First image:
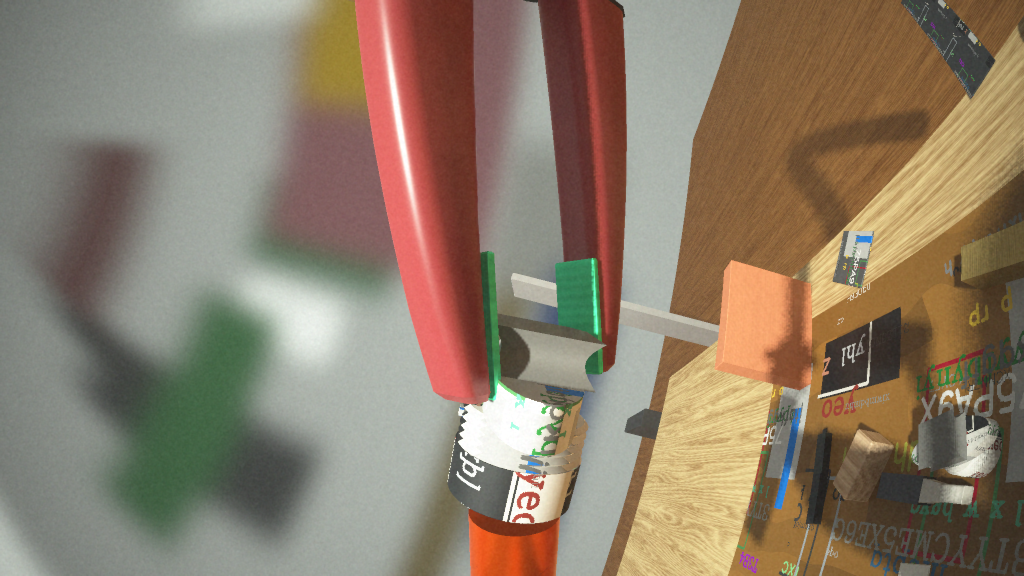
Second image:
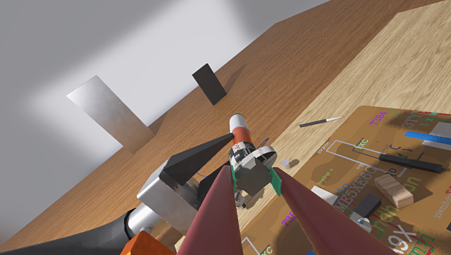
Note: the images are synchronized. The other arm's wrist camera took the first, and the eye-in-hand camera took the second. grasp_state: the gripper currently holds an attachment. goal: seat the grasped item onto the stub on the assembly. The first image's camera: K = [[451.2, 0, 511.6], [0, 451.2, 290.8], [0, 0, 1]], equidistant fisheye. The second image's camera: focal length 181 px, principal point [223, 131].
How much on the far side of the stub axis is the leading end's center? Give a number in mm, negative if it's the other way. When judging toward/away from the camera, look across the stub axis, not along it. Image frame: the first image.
-1.1
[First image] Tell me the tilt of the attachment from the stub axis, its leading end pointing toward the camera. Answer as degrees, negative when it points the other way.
3
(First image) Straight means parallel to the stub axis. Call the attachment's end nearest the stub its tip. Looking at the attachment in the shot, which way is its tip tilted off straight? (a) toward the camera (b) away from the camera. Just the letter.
a
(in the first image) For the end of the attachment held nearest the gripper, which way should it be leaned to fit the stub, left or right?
left
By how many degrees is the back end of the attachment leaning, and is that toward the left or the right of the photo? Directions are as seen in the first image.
10°, toward the right.
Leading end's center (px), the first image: [508, 491]
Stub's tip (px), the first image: [514, 510]
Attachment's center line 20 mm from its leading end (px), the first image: [524, 419]
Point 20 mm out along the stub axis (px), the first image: [515, 442]
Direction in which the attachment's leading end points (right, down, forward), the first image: [-0.19, 0.98, 0.03]
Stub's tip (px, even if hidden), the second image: [244, 152]
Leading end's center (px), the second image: [243, 154]
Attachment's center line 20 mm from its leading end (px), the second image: [248, 165]
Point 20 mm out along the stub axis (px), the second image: [246, 160]
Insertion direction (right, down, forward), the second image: [0.02, -0.32, 0.95]
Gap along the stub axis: 6.6 mm
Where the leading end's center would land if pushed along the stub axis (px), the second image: [242, 151]
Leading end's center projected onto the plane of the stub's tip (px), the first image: [508, 512]
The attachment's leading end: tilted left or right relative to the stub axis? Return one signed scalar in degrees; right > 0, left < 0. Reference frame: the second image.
-8
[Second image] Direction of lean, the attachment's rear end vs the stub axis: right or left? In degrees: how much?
8 deg right
